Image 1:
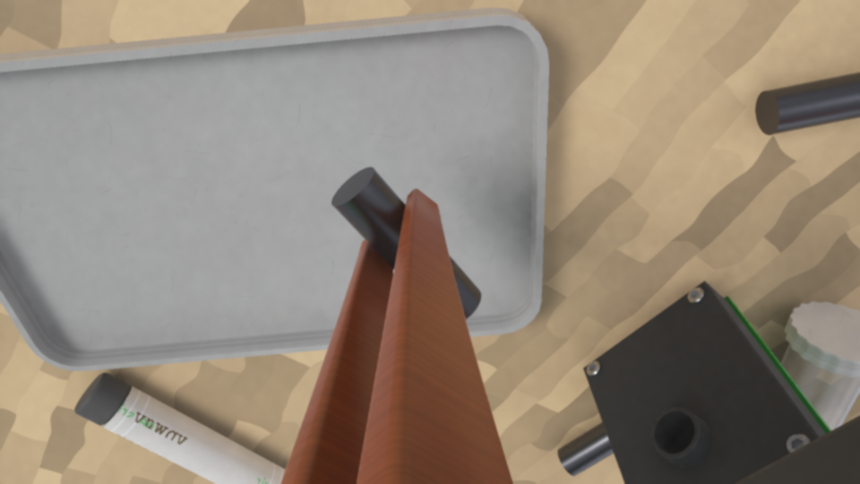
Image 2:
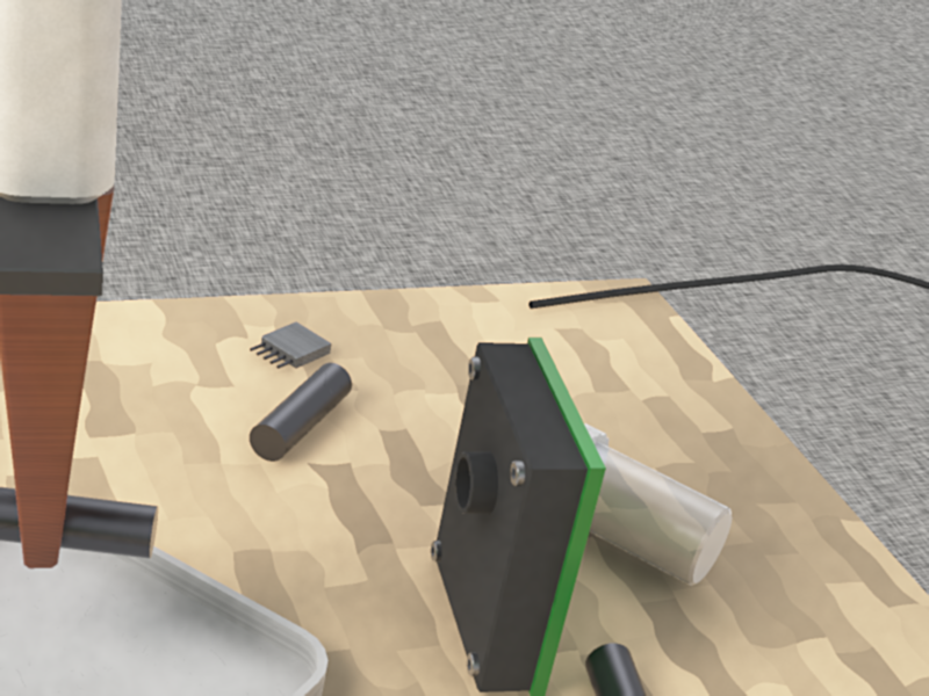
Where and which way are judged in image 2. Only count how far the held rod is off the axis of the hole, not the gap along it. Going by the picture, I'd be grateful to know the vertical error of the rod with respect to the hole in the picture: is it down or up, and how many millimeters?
Down, 13 mm
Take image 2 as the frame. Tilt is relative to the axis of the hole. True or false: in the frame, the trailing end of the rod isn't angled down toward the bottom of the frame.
True
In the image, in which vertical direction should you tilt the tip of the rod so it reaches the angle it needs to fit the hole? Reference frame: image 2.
Up
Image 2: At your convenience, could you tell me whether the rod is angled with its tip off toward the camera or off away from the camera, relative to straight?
Toward
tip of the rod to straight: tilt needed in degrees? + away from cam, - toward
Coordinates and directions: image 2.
+10°
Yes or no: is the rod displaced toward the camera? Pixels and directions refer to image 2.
Yes
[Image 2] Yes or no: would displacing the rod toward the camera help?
No
